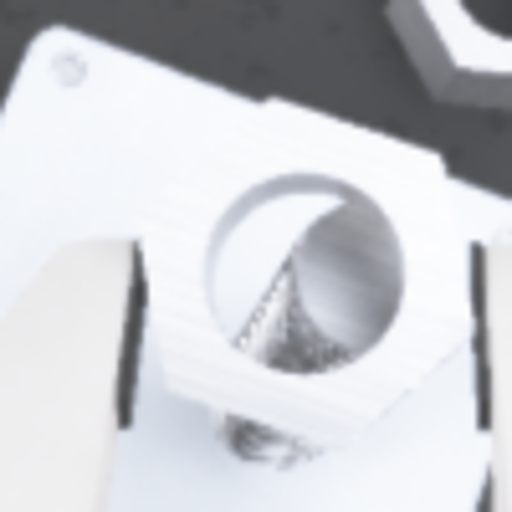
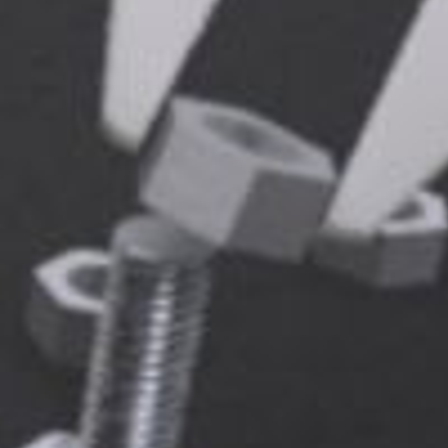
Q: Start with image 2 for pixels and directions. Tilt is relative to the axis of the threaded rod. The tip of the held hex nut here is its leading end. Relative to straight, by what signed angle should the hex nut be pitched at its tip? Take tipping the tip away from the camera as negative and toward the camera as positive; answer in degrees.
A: -9°
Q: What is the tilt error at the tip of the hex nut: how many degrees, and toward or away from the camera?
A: 9° toward the camera
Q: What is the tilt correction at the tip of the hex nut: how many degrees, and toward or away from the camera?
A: 9° away from the camera
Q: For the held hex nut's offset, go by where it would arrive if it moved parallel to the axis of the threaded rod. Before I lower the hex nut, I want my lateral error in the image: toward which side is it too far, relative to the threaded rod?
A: The right.
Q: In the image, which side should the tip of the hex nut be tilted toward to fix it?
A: Right
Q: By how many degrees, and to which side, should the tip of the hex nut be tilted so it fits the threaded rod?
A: 13° to the right
